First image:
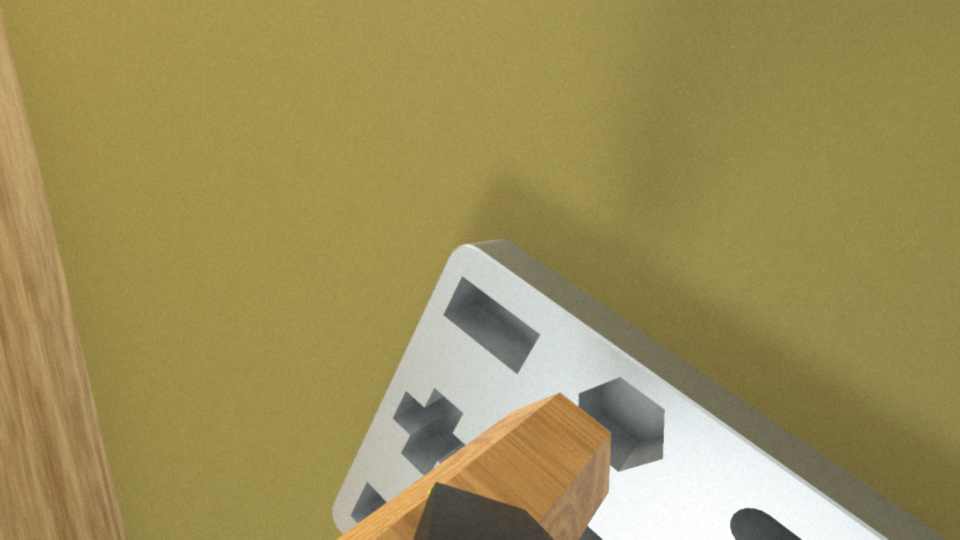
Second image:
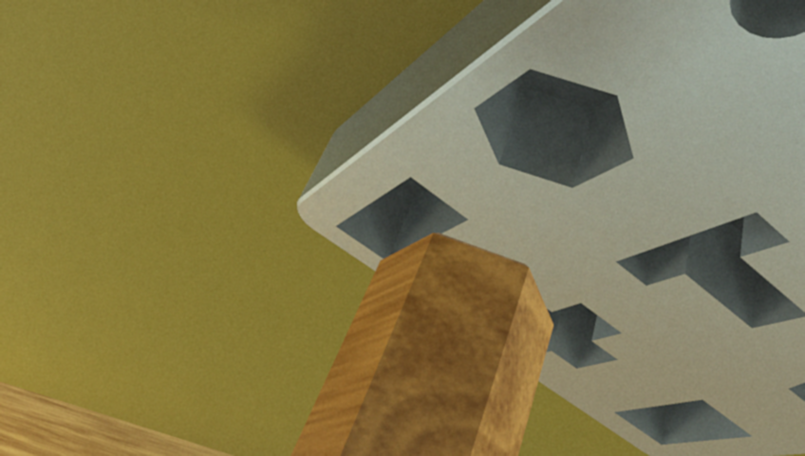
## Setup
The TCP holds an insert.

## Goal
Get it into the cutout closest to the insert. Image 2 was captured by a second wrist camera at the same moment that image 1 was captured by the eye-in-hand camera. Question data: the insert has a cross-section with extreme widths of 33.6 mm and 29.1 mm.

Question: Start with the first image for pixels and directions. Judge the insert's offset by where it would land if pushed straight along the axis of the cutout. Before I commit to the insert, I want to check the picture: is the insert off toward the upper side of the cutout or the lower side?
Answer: It's off toward the upper side in the picture.
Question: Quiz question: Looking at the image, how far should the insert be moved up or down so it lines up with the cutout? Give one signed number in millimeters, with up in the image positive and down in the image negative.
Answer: -6.4 mm
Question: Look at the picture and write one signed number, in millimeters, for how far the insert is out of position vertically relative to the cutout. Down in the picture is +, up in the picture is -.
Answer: -6.4 mm
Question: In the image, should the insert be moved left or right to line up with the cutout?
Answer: Right
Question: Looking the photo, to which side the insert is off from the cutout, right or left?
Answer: Left
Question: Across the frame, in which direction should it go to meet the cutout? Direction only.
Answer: right
